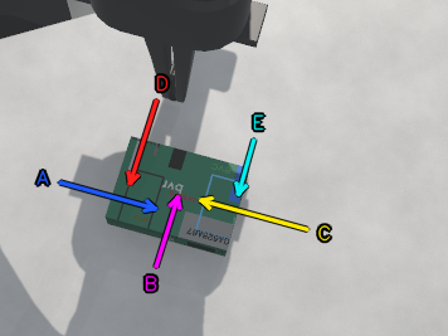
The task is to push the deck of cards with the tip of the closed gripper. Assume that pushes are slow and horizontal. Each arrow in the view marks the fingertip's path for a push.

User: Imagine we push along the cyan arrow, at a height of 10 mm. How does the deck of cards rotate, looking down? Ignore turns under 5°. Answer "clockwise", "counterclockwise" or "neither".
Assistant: clockwise

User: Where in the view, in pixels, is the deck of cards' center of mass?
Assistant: [178, 196]

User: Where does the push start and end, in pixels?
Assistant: From [253, 140] to [238, 194]
